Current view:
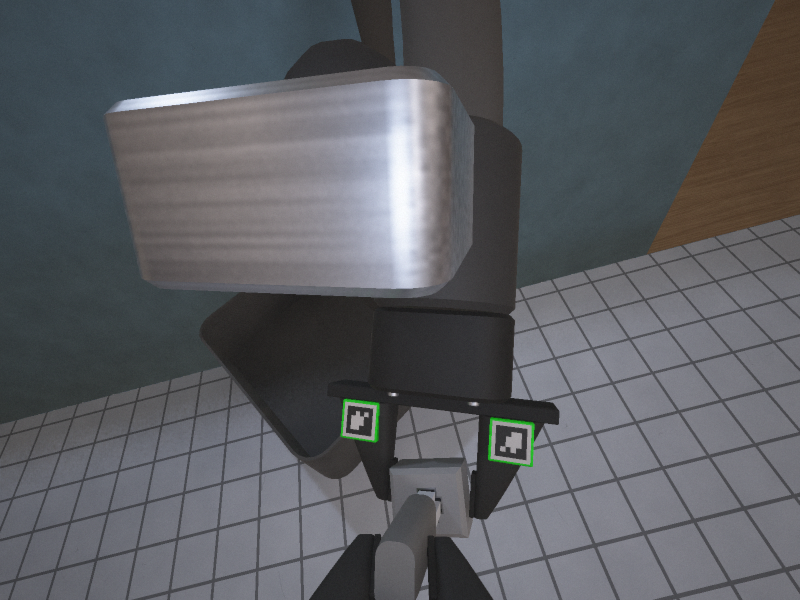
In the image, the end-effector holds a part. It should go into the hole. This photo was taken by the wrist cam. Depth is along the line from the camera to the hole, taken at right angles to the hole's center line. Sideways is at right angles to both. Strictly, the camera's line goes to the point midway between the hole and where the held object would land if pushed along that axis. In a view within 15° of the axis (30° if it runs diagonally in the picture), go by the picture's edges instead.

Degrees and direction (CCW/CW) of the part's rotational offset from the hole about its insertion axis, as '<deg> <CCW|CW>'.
6 CW
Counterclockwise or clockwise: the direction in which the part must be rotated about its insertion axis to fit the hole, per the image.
counterclockwise
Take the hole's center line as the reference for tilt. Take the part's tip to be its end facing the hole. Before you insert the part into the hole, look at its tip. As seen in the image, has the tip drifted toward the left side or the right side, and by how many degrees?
The left side, 2 degrees
